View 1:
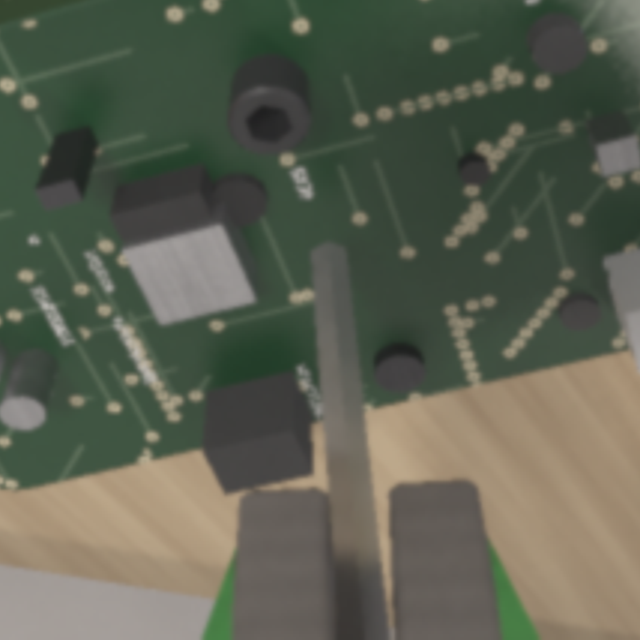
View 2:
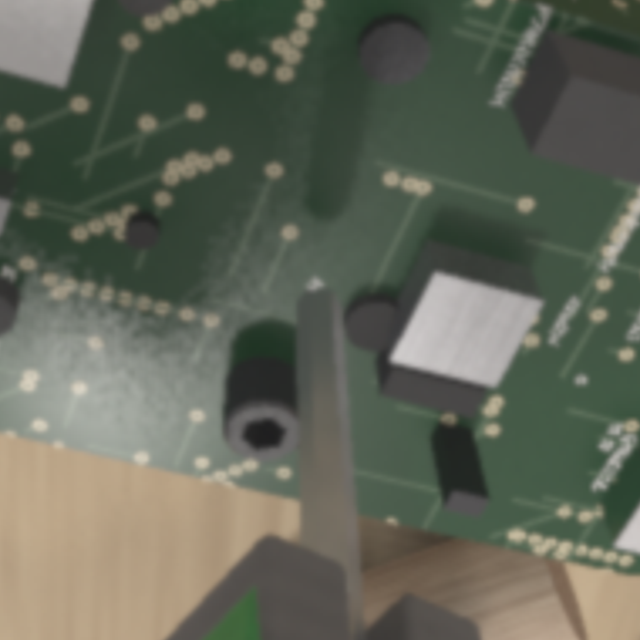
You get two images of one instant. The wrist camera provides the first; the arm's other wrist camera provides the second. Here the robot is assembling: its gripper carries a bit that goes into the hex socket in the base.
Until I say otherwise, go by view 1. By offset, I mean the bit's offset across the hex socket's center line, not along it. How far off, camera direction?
15.9 mm too far from the camera.
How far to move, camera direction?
15.9 mm toward the camera.
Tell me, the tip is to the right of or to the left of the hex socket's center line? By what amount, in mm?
5.8 mm right
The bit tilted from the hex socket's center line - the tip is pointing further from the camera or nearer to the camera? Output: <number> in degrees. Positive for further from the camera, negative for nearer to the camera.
-0.1
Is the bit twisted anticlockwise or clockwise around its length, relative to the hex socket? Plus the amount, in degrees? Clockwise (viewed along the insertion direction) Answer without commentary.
14.0° clockwise
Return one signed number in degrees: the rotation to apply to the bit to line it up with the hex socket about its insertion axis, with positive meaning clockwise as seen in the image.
-14.0
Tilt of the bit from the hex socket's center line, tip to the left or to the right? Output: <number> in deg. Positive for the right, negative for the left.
-2.3
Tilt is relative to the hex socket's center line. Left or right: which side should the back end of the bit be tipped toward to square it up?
Left
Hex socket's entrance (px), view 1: (268, 124)
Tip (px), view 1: (328, 255)
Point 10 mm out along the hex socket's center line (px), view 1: (265, 197)
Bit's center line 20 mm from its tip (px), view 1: (345, 436)
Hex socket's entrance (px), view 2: (263, 434)
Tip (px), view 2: (318, 301)
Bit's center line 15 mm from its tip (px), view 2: (324, 438)
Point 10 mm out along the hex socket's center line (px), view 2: (265, 529)
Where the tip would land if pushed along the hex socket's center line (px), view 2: (318, 300)
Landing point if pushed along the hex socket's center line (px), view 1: (328, 253)
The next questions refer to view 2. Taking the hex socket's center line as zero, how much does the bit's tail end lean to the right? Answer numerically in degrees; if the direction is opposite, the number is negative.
-1.7
